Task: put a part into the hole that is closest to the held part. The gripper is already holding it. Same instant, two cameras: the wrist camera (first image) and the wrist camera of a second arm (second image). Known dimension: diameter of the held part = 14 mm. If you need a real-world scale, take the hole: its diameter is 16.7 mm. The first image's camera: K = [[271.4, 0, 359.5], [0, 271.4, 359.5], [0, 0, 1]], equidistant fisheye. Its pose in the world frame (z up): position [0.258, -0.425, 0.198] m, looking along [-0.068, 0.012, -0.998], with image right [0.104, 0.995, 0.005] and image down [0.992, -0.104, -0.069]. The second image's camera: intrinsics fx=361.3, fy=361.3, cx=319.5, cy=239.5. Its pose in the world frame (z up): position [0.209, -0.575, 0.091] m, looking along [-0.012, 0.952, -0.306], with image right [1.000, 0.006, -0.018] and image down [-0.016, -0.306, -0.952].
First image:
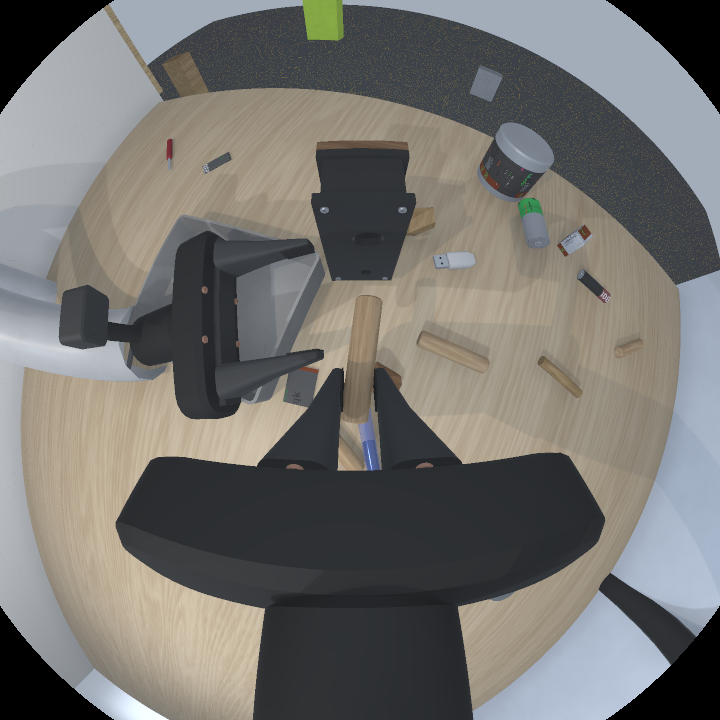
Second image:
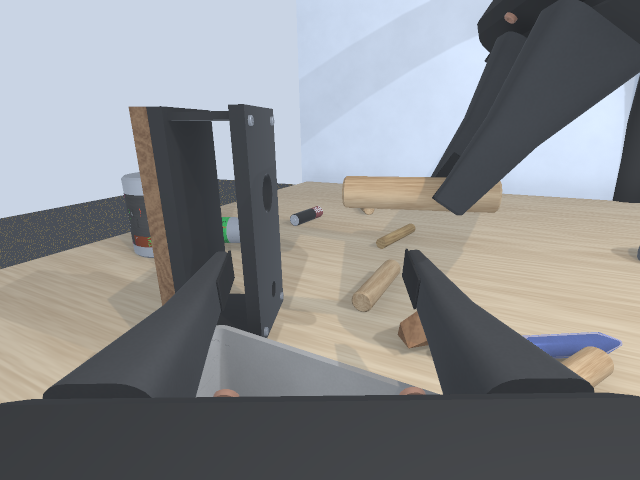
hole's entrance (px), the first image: (368, 240)
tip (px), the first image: (369, 298)
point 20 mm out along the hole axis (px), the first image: (368, 272)
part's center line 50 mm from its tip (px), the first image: (357, 395)
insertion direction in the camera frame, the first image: [-0.01, -1.00, 0.07]
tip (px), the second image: (344, 191)
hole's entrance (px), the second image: (267, 193)
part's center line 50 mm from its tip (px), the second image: (463, 194)
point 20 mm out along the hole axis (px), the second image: (311, 193)
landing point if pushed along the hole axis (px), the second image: (267, 191)
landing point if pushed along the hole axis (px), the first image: (368, 239)
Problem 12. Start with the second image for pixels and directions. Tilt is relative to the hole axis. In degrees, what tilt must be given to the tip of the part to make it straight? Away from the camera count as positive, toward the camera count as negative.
-7.6°
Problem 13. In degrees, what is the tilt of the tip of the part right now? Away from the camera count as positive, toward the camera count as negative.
+7.6°
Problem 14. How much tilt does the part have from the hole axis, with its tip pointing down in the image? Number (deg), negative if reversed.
-1.5
